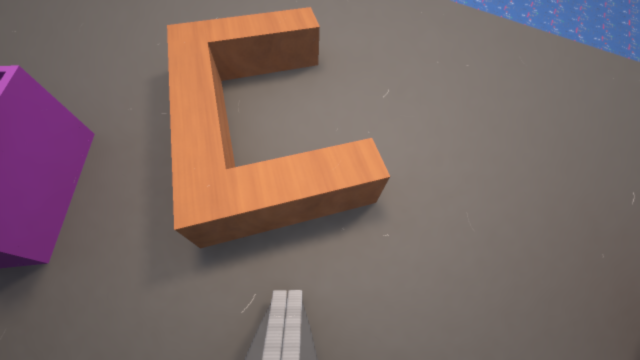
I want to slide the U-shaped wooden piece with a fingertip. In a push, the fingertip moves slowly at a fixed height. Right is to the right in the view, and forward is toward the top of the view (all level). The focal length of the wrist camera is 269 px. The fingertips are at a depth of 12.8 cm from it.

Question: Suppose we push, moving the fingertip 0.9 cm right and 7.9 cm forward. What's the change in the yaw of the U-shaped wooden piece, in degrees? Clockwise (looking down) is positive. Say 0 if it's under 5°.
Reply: -13
